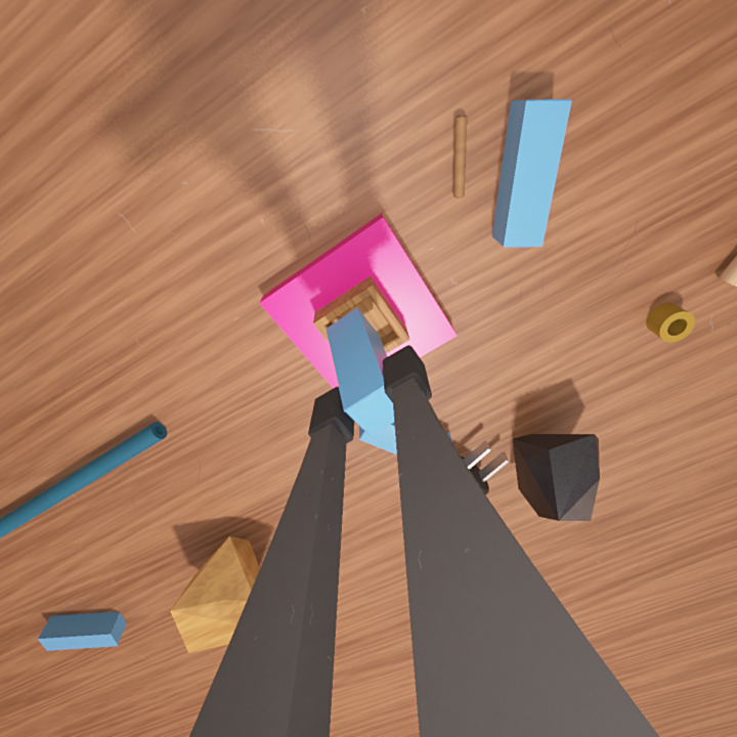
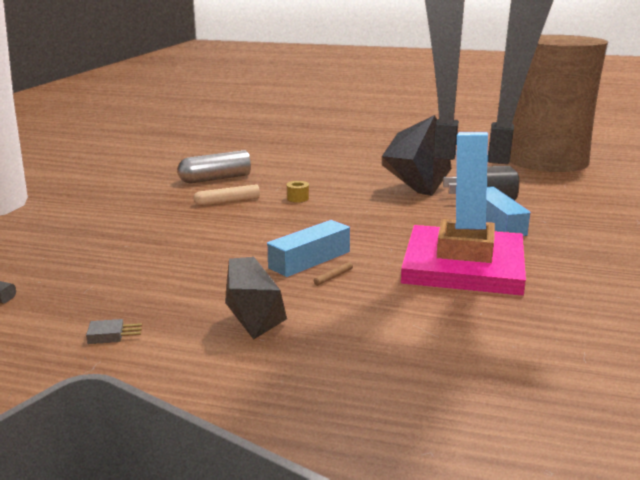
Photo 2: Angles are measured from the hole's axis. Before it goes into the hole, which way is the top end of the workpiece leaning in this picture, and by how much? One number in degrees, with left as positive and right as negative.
4°

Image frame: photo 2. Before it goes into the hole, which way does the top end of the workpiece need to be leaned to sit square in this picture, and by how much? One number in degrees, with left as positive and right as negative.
-4°

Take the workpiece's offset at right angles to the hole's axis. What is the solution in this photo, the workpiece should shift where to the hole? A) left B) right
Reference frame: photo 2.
A

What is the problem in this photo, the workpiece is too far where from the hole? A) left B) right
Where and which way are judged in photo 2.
B

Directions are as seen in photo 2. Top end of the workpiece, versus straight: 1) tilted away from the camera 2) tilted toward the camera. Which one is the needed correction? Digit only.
2

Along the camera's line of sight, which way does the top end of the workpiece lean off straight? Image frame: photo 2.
Away from the camera

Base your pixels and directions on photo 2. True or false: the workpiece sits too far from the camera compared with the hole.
False

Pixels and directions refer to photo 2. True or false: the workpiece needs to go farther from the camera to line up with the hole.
True
